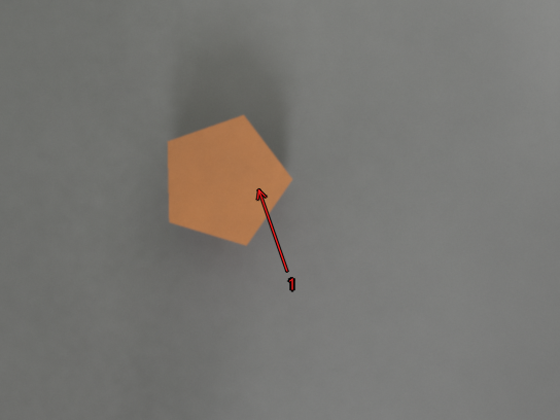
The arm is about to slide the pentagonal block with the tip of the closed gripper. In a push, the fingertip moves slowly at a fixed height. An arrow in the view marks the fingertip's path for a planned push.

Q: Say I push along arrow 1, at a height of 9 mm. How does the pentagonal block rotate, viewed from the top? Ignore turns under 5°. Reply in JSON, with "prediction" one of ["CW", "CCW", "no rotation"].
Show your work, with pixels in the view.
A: The push goes from [287, 271] to [258, 190].
In the view, it goes mostly up.
The center of mass is at [224, 180].
The push's line passes right of the center of mass.
Pushing up, right of the center of mass, turns it counterclockwise.
Answer: {"prediction": "CCW"}
